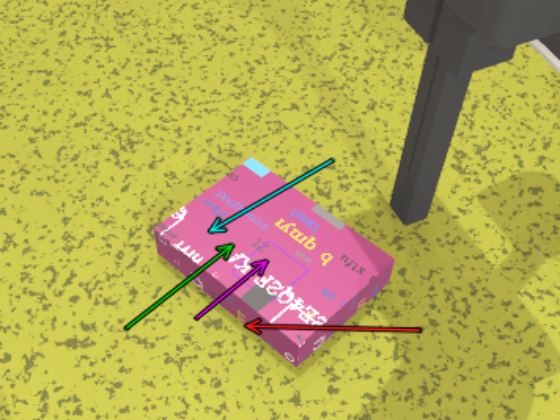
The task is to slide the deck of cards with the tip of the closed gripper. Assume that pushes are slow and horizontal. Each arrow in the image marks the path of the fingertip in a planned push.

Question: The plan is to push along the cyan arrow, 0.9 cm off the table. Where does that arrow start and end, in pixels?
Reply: From (332, 160) to (210, 230)

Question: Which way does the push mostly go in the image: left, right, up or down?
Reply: left

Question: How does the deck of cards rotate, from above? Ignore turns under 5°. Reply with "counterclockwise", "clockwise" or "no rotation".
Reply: counterclockwise
